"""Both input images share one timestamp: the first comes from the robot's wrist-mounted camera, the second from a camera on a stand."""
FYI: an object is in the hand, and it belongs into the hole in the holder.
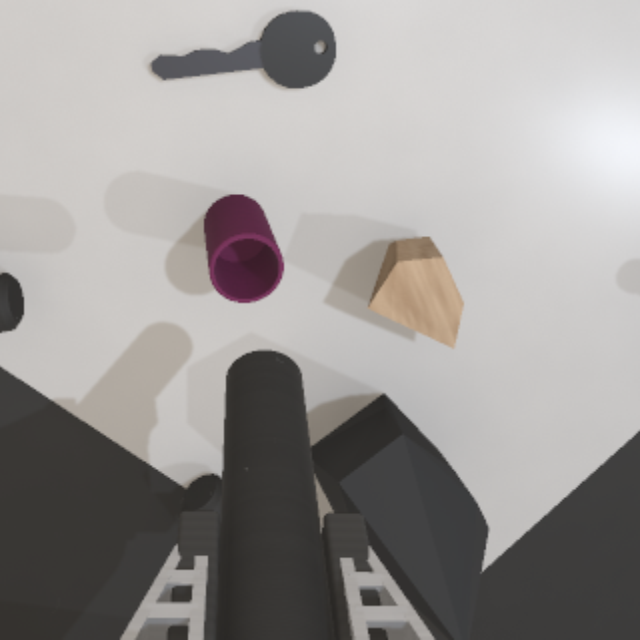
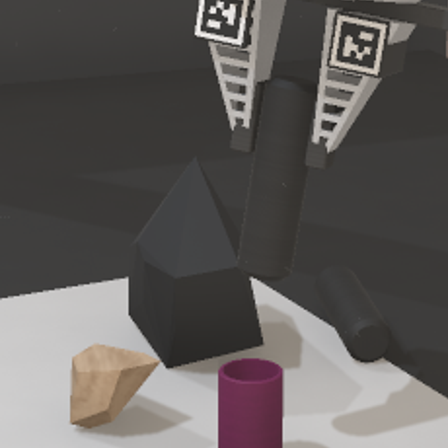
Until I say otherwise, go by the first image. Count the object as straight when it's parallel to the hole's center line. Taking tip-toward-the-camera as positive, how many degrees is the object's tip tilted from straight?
6 degrees
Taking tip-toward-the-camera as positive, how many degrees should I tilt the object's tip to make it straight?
-6 degrees
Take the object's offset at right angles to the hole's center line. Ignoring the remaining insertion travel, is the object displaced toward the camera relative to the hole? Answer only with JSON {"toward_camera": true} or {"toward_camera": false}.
{"toward_camera": false}
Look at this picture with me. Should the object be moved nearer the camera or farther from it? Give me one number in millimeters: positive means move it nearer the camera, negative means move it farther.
+13 mm
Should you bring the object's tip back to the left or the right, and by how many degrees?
The left, 8°
